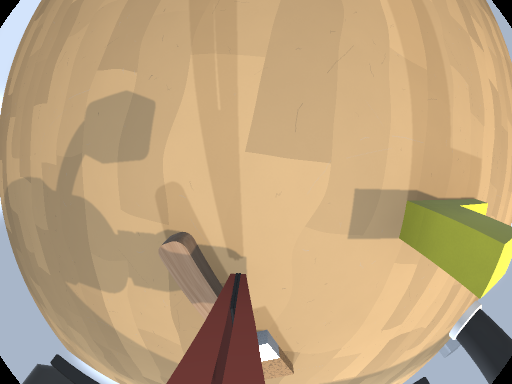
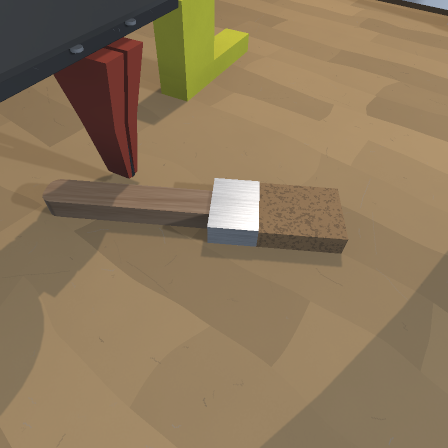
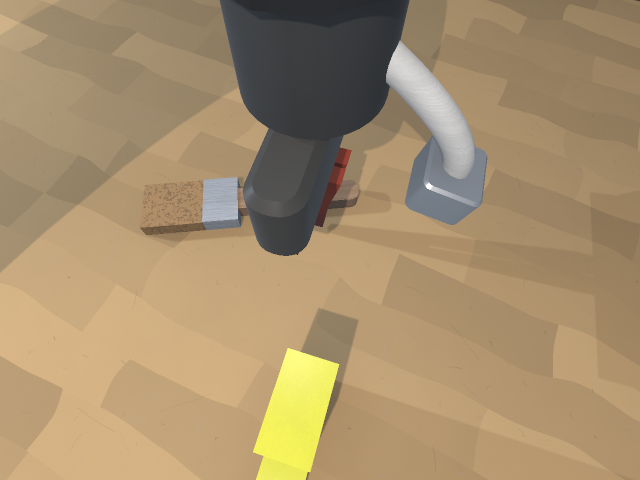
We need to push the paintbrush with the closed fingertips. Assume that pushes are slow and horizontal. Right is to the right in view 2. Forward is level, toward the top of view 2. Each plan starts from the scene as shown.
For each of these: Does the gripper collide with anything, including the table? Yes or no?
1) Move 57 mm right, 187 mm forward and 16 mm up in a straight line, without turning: Yes
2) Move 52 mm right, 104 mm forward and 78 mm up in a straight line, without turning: No
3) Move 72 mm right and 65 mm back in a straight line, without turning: Yes
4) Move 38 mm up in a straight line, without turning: No
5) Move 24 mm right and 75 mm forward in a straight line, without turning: No
